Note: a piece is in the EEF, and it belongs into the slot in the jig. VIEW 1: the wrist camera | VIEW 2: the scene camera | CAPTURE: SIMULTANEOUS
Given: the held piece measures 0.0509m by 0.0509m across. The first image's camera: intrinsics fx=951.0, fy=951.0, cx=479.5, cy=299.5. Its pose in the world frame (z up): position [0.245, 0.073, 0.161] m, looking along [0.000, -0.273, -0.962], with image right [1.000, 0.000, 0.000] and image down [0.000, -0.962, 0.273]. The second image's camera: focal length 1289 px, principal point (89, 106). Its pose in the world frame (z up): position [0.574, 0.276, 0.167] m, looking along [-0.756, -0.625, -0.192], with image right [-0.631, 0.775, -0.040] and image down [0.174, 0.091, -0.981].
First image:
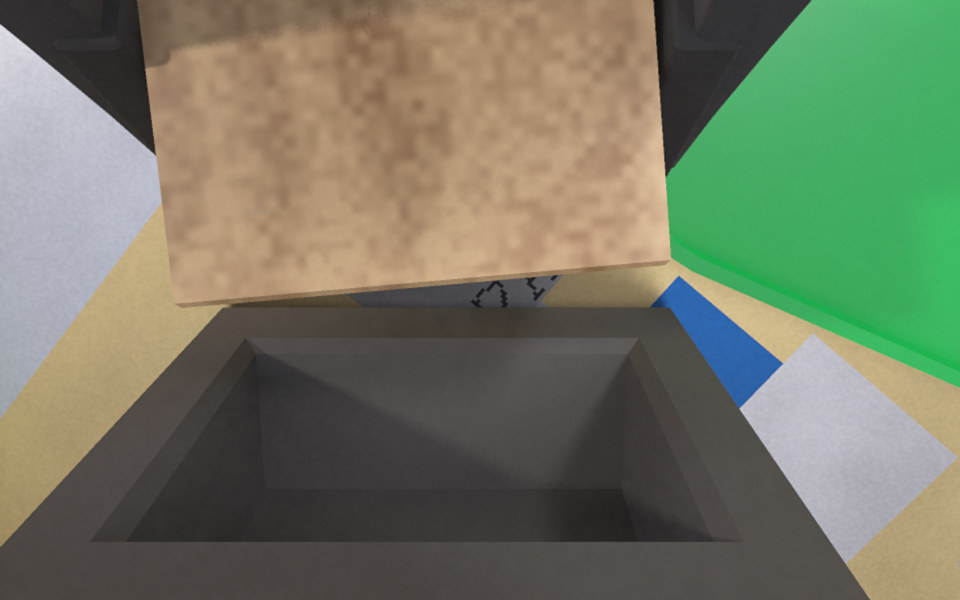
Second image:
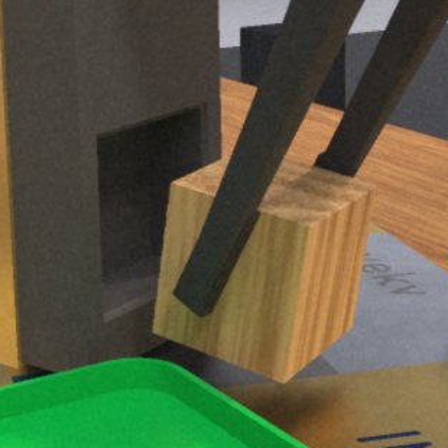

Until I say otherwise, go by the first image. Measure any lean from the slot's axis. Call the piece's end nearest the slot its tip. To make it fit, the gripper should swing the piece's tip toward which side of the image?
Left
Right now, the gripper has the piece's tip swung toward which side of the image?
Right
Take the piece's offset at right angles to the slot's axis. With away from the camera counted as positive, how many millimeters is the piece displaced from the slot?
7.2 mm
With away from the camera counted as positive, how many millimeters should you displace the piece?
-7.2 mm
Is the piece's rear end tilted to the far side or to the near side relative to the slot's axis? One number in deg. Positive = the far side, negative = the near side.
10
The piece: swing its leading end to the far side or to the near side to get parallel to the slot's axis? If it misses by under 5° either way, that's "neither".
Far side
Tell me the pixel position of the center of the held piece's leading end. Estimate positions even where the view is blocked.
(435, 269)
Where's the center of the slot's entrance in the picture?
(432, 414)
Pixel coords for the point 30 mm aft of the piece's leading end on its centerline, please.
(413, 31)
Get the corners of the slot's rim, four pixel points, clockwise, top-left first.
(255, 341), (628, 341), (718, 531), (118, 531)
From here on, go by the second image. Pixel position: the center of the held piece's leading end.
(200, 236)
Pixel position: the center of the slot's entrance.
(158, 207)
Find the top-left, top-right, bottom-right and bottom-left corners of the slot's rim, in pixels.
(100, 139), (204, 107), (208, 267), (107, 315)
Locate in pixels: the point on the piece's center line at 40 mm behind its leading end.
(311, 274)
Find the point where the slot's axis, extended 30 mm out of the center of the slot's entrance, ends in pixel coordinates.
(233, 220)
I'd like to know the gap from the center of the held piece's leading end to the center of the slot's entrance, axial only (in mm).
17.0 mm
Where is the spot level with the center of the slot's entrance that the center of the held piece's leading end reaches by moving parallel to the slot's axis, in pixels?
(158, 228)
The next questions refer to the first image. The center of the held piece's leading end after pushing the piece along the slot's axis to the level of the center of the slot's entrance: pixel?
(437, 393)
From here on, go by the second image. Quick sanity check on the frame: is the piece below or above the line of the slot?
Below
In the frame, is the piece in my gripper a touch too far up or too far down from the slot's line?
down
